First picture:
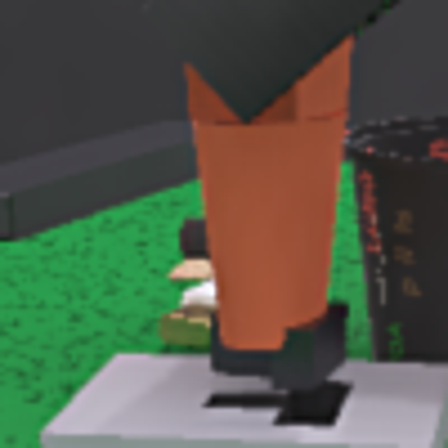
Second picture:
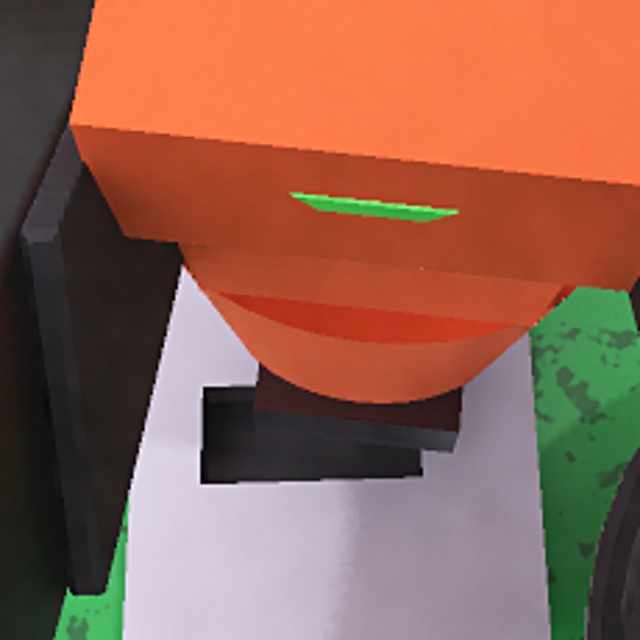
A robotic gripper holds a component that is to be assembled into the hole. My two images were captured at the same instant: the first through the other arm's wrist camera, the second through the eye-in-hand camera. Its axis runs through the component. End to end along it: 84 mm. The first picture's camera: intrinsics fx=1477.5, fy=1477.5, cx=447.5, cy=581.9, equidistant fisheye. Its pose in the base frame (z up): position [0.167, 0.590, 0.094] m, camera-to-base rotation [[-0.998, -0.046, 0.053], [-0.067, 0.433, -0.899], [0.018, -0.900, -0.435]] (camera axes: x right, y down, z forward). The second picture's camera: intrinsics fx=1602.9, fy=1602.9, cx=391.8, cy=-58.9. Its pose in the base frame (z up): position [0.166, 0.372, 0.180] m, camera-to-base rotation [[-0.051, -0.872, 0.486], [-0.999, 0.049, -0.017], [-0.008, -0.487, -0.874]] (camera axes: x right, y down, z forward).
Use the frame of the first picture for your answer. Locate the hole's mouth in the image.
(275, 401)
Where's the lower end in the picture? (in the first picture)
(273, 373)
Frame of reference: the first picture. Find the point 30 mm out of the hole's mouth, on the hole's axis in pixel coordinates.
(272, 208)
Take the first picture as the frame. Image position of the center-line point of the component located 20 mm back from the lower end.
(272, 247)
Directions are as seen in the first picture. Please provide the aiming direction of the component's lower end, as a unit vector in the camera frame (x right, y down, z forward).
[-0.02, 0.92, 0.39]
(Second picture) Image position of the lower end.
(364, 347)
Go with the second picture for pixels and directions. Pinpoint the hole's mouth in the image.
(310, 369)
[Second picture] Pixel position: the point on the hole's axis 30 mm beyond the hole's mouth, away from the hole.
(291, 277)
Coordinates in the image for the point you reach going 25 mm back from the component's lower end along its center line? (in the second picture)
(371, 267)
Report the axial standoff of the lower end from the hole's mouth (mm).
2.6 mm
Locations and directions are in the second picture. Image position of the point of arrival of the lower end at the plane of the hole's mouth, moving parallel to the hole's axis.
(365, 354)
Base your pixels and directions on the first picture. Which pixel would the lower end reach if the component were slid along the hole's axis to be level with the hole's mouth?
(274, 389)
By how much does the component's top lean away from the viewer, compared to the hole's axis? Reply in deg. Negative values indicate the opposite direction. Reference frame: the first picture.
2.7
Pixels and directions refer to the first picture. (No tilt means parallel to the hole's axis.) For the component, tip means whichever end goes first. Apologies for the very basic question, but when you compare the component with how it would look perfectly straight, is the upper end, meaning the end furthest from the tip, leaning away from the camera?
Yes
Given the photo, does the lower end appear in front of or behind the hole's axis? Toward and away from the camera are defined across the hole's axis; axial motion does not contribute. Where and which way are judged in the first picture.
Behind
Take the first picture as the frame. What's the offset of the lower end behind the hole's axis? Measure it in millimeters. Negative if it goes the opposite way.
5.6
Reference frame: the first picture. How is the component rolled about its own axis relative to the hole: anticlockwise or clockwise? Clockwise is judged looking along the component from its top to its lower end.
Clockwise
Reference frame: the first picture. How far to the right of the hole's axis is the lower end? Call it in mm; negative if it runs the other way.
-0.2
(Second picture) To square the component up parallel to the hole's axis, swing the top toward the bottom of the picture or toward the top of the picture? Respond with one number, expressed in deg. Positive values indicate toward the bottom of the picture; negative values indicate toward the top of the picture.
0.2
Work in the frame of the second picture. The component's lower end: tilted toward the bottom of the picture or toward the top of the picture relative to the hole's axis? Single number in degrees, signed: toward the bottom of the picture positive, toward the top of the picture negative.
0.2
